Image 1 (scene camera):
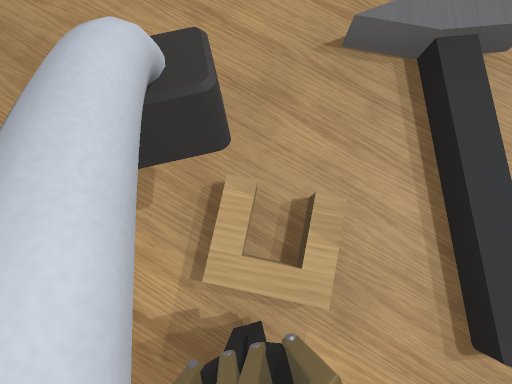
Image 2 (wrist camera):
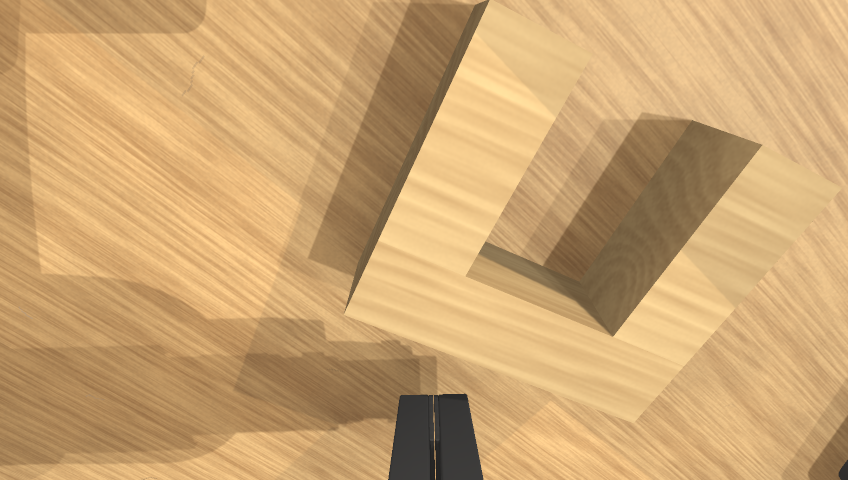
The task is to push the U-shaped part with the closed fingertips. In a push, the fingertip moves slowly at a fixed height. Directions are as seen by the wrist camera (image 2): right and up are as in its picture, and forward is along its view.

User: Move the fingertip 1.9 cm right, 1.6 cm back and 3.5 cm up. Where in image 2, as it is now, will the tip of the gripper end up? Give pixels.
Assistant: [517, 301]

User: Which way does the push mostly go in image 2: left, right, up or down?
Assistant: up

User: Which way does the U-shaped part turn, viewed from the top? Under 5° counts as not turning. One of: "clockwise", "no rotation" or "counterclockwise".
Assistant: no rotation

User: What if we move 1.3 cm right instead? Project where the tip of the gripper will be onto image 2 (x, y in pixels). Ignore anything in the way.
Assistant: [484, 426]

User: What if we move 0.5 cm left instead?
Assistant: [415, 426]
